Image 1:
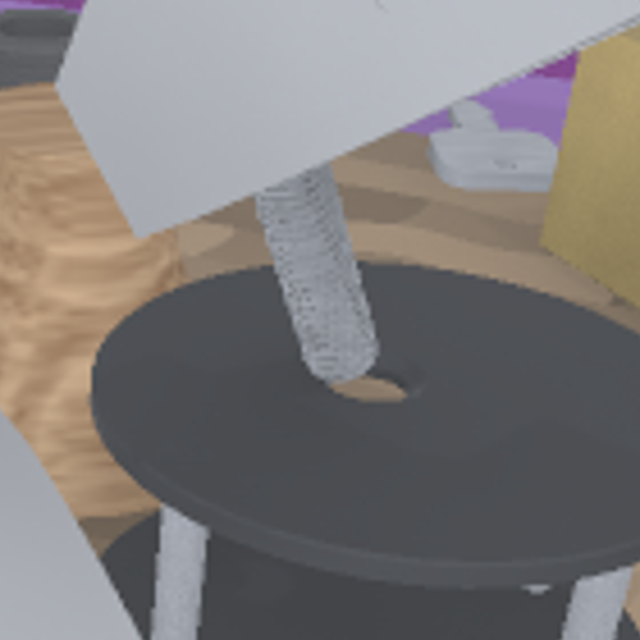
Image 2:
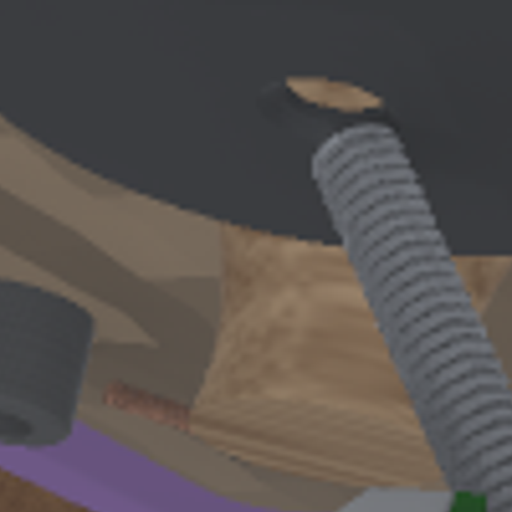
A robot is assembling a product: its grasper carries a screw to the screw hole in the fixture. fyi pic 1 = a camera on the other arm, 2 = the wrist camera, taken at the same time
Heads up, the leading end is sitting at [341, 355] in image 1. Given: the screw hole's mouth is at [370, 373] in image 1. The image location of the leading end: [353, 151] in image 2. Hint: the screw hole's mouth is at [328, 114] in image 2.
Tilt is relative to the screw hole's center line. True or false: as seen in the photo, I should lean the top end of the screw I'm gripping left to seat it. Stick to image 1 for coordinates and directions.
False
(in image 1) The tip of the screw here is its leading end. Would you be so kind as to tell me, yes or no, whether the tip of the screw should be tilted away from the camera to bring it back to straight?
No
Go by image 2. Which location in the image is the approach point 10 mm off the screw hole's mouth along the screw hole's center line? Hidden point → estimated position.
[304, 222]
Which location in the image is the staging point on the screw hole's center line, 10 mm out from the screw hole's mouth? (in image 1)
[383, 292]
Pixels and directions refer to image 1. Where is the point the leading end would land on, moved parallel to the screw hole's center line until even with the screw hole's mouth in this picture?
[339, 371]
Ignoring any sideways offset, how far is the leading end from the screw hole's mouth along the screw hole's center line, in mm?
2 mm
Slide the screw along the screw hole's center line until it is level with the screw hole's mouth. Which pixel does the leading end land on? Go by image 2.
[358, 130]
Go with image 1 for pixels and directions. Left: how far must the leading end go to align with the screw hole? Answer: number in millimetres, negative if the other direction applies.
-3
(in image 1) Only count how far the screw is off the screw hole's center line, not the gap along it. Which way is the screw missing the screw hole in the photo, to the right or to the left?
It's missing it to the left.
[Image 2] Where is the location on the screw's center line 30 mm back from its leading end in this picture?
[484, 448]
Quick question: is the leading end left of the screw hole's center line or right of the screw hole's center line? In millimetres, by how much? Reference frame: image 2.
Right, 3 mm
